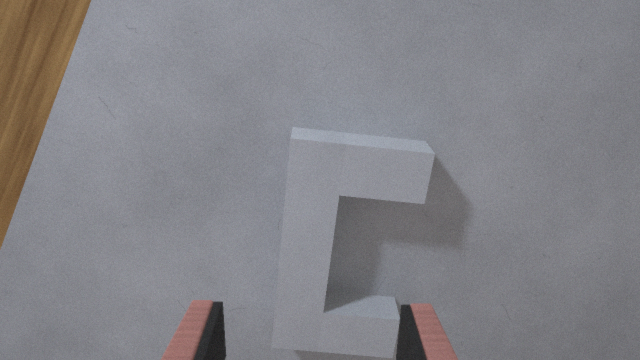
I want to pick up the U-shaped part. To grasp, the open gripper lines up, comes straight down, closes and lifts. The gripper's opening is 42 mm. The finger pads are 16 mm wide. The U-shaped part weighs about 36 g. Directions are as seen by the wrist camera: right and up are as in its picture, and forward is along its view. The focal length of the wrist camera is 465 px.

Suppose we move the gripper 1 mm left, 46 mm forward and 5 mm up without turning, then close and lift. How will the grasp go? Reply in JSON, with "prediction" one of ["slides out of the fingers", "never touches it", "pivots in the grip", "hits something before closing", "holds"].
{"prediction": "never touches it"}

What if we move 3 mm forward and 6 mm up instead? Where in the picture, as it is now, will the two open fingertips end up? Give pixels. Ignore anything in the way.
(227, 299) and (396, 302)
